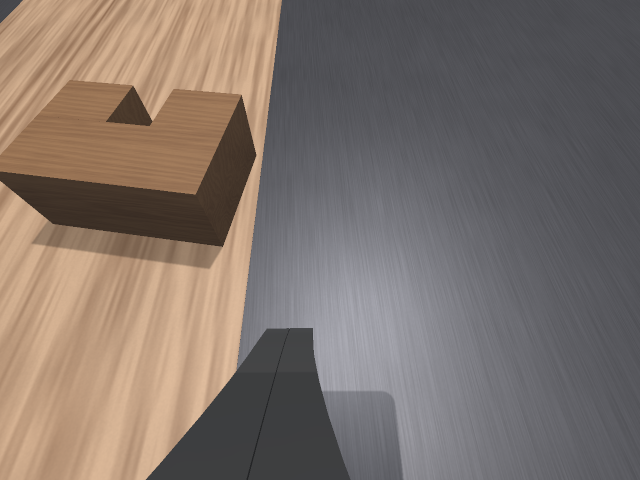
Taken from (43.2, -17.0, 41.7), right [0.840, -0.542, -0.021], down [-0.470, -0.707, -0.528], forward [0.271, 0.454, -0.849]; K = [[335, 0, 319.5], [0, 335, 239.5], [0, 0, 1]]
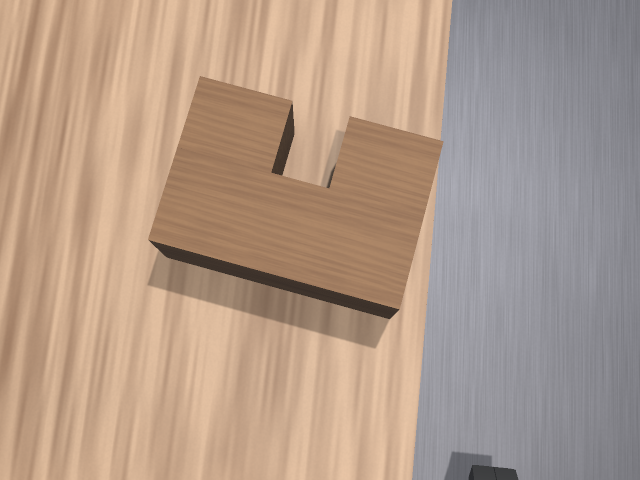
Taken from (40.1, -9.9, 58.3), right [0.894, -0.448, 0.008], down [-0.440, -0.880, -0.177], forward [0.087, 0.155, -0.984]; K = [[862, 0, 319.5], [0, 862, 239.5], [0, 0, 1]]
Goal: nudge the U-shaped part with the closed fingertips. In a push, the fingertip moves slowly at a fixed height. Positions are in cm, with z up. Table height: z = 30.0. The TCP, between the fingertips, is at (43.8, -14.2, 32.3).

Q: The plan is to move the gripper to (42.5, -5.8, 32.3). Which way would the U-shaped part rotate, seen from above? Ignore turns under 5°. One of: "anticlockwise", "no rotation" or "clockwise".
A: anticlockwise

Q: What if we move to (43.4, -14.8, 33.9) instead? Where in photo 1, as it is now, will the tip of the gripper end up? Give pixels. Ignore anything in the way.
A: (281, 350)

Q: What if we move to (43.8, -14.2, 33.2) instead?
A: (287, 325)

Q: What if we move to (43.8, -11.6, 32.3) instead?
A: (248, 265)
